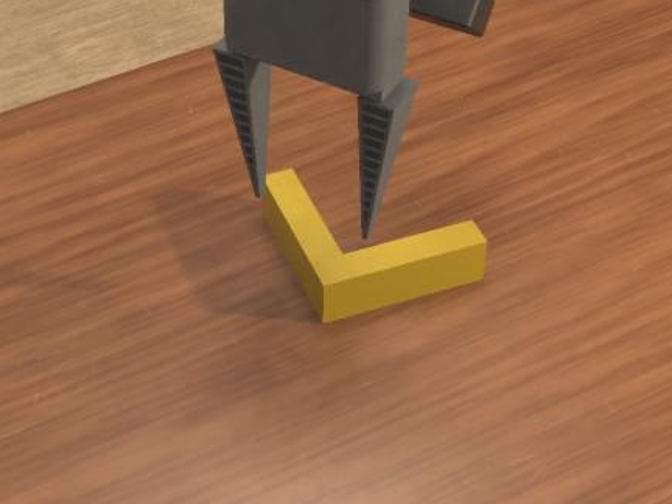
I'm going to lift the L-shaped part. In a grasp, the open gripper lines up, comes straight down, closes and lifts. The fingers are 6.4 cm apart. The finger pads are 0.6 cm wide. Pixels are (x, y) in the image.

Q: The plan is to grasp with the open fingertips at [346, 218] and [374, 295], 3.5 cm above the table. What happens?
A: The fingers miss it, and close on air.
